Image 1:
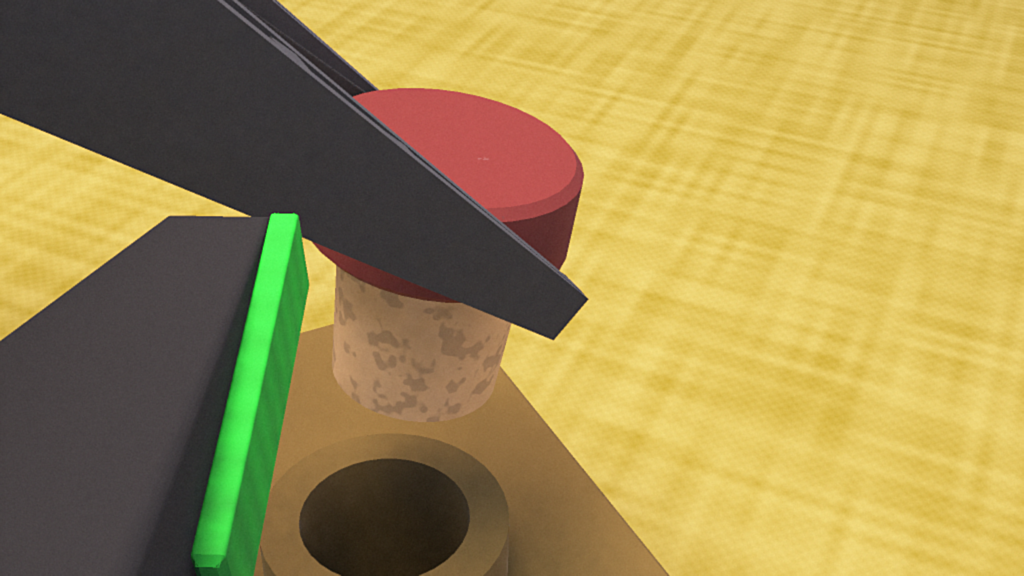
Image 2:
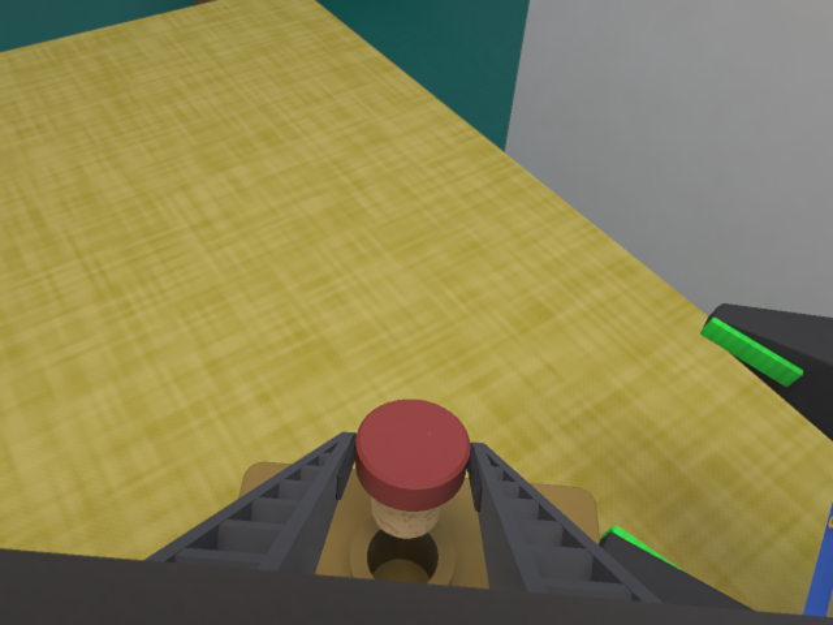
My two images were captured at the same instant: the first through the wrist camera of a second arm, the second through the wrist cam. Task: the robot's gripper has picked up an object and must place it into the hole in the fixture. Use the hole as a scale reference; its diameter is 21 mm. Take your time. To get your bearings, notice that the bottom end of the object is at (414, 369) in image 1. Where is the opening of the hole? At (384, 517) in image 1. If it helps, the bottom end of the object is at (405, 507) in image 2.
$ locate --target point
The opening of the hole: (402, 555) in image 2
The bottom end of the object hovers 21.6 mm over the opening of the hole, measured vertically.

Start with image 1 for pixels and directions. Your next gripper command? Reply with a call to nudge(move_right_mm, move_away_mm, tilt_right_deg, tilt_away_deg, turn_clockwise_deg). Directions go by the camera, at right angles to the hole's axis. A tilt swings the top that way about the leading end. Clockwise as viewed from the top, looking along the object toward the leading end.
nudge(-4.1, -1.8, -8, -2, 0)

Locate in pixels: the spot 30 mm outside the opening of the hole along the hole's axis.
(375, 322)

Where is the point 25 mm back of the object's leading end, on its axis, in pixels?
(444, 178)

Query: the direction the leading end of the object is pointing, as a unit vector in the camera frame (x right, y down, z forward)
[-0.17, 0.83, 0.53]

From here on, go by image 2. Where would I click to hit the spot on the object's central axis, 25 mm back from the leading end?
(412, 449)

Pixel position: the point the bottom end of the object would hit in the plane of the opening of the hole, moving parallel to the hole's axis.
(403, 540)

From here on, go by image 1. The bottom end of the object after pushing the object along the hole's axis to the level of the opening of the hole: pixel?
(417, 504)
